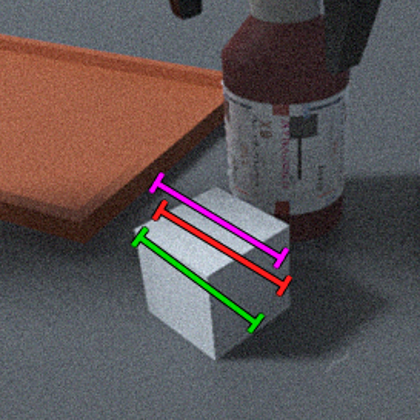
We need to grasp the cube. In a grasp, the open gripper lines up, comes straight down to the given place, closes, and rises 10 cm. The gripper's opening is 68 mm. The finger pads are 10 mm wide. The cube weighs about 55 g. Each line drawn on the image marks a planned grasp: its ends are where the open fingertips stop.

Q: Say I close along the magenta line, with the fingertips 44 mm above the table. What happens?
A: The fingers miss it, and close on air.
